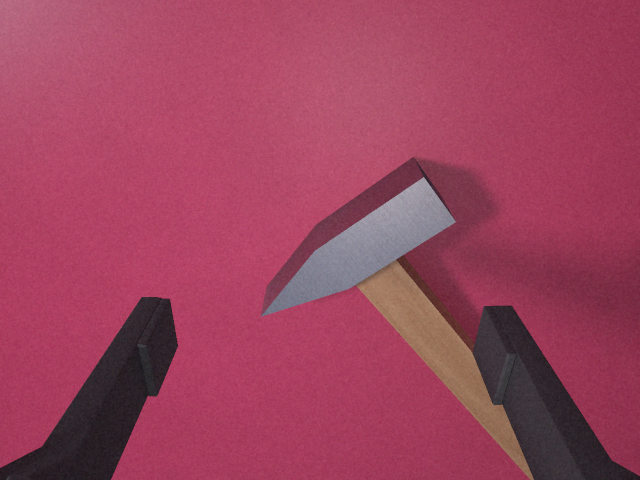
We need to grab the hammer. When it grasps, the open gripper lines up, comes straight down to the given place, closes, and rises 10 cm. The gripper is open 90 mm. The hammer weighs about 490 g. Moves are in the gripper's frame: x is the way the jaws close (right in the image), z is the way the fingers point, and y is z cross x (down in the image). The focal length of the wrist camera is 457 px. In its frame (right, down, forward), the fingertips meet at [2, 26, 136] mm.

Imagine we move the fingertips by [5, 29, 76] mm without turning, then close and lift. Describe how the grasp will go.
It's held firmly, and lifts cleanly.
